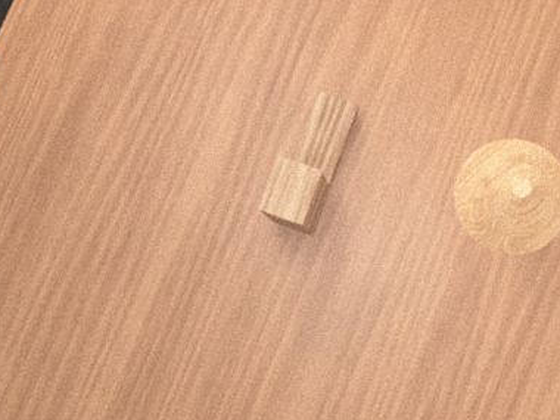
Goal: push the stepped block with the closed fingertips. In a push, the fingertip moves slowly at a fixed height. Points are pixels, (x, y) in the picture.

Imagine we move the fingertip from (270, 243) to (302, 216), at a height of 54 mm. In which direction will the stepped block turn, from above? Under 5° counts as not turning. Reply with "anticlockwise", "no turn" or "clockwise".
anticlockwise
